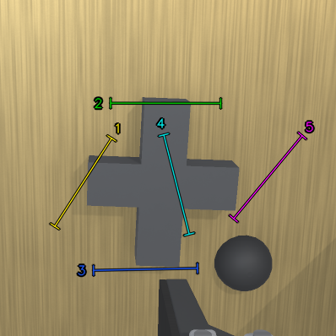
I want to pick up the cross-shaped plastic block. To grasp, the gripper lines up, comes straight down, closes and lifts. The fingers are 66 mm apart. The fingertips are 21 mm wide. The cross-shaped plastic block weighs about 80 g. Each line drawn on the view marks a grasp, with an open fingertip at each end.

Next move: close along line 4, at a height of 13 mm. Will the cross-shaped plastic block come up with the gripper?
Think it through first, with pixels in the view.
Open fingertips: (163, 134) and (189, 234)
Way in: a finger hits the cross-shaped plastic block at (148, 140).
Answer: No.
